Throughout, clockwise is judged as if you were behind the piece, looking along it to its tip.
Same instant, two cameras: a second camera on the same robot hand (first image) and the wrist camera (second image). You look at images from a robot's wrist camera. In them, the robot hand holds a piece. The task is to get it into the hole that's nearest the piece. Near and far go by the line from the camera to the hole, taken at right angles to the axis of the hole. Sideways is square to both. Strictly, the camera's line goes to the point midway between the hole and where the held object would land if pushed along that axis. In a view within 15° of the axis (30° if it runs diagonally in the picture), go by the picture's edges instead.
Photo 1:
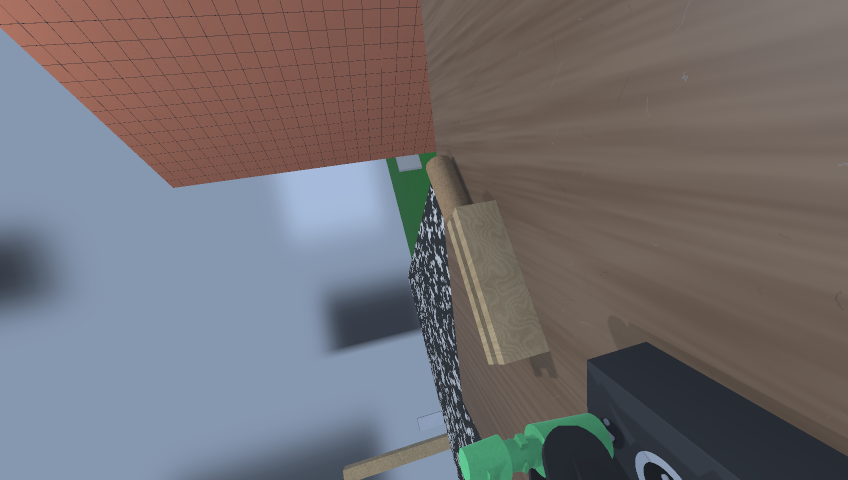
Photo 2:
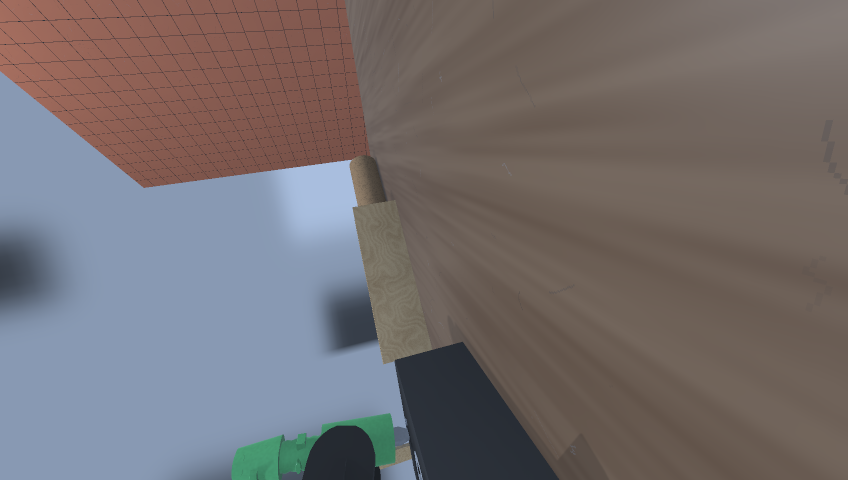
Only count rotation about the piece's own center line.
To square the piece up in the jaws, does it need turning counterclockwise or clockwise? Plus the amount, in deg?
Clockwise, 26°
